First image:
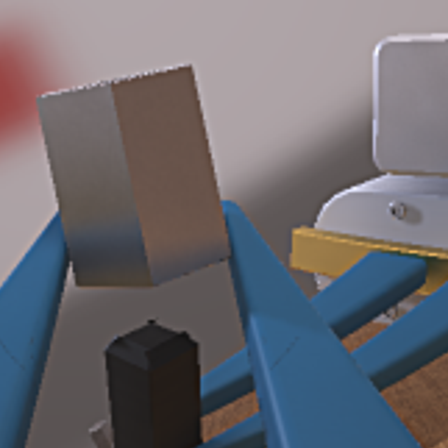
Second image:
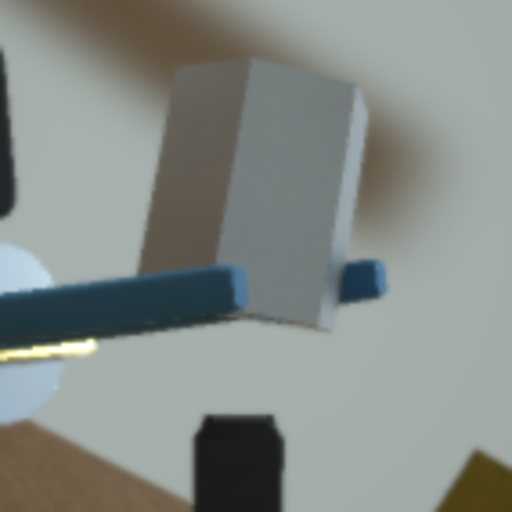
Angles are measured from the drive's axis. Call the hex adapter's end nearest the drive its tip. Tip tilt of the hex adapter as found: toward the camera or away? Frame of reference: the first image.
As found, the tip is tilted 8° toward the camera.

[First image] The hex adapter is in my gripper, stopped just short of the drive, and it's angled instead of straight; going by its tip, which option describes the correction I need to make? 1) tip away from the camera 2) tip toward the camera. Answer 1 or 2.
1

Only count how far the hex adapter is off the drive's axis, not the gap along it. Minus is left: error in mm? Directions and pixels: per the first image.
1.2 mm

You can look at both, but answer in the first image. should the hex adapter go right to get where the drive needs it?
no

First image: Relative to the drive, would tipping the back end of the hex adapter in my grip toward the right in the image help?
Yes

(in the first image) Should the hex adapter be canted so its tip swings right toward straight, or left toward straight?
Left
